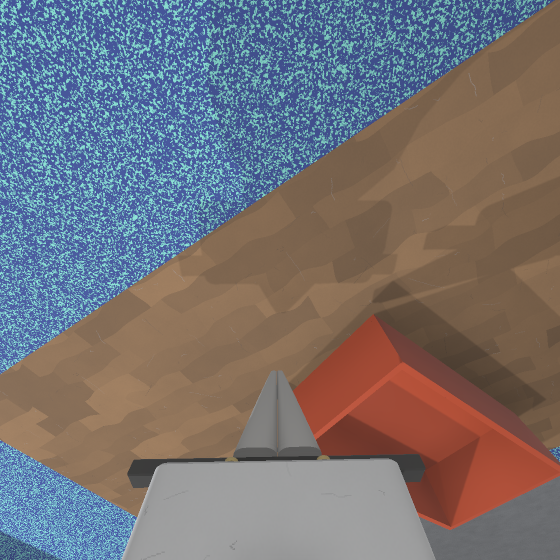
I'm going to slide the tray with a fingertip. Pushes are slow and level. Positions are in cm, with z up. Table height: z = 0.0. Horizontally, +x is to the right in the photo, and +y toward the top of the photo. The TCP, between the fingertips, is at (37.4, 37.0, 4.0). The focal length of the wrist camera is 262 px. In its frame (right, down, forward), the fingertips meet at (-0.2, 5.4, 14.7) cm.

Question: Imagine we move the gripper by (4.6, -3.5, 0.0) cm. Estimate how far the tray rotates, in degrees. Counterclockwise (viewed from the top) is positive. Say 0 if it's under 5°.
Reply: 0
